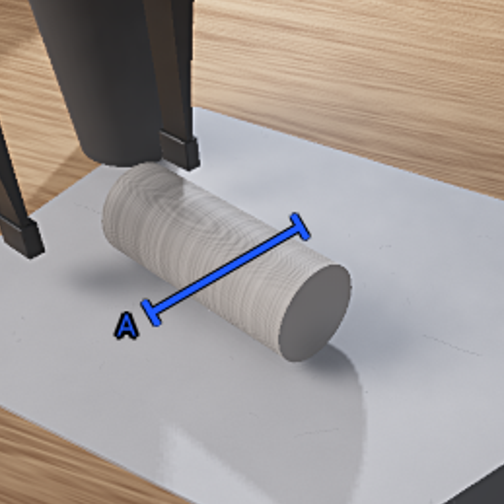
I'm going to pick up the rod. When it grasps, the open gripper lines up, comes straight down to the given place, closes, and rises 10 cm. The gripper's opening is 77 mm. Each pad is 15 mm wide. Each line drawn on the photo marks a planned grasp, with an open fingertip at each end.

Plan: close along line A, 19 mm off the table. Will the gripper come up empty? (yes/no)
no
